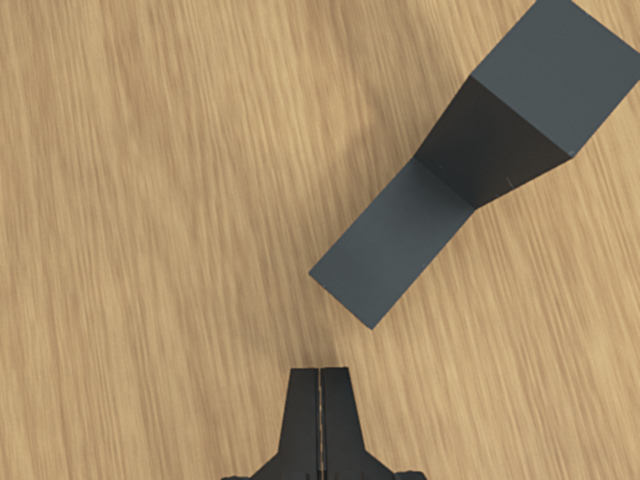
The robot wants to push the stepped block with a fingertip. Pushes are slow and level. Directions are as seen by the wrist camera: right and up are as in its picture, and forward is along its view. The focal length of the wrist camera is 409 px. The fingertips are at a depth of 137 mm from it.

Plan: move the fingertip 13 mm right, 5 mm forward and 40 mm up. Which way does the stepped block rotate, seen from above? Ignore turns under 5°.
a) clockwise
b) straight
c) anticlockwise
a

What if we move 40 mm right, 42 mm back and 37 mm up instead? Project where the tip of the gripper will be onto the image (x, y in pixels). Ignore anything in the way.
(493, 281)

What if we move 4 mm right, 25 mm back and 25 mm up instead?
(335, 319)
